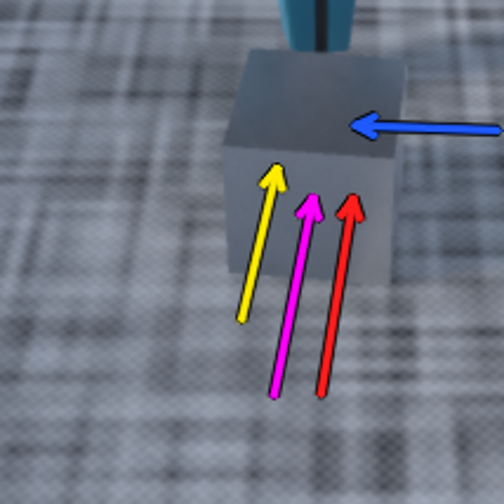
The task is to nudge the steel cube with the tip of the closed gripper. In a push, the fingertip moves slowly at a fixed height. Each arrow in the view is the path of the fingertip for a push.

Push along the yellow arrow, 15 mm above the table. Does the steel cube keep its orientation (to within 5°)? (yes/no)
no
